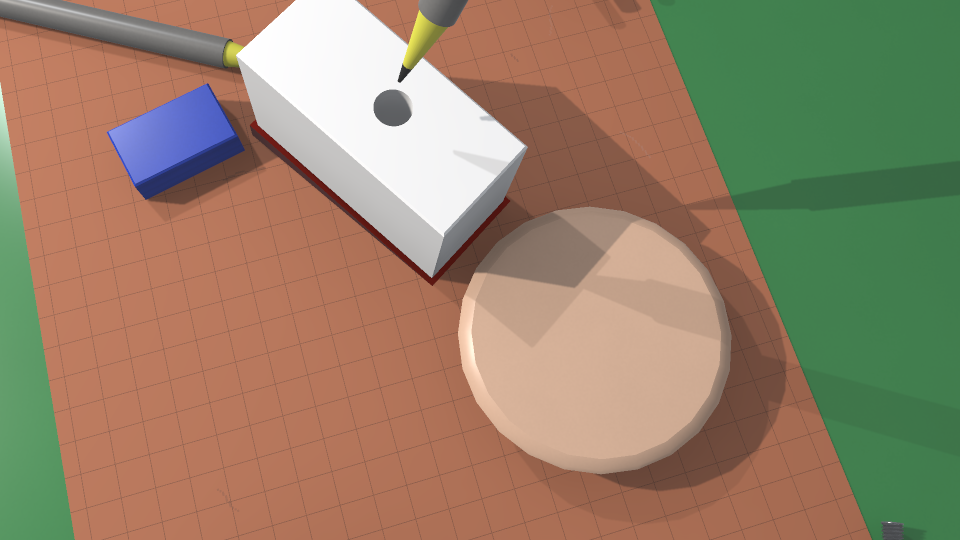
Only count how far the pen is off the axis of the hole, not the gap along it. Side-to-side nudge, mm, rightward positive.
-1.1 mm
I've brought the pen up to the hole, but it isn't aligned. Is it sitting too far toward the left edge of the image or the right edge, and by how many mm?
The right edge, 1.1 mm
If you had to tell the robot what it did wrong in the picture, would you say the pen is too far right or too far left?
I'd say it's too far right.
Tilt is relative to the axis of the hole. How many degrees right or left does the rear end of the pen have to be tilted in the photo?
19° left.
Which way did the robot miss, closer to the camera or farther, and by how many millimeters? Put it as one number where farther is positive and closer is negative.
+1.0 mm
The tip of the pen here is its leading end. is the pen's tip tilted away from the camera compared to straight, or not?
no
